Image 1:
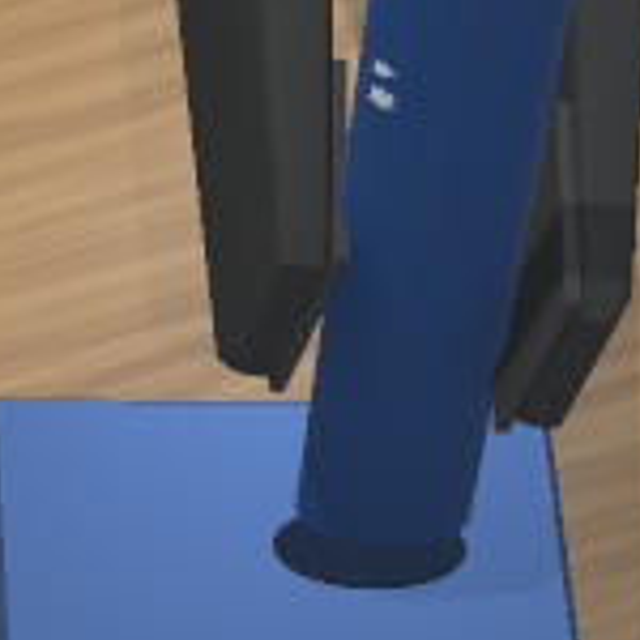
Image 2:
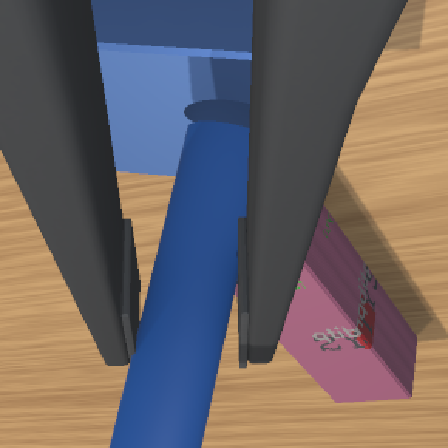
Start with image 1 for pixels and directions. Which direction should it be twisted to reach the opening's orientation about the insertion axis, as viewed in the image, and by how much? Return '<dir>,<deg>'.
counterclockwise,4
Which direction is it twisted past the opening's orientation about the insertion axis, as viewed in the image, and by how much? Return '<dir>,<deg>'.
clockwise,4
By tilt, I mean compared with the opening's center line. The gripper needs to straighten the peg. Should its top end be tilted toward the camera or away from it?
away
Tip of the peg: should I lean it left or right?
Left.
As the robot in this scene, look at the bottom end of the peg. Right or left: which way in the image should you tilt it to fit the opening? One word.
left
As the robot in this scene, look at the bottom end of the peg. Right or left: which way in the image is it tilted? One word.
right
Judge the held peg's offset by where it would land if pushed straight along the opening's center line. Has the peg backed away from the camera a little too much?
Yes
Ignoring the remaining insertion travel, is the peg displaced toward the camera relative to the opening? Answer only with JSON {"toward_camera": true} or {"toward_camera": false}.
{"toward_camera": false}
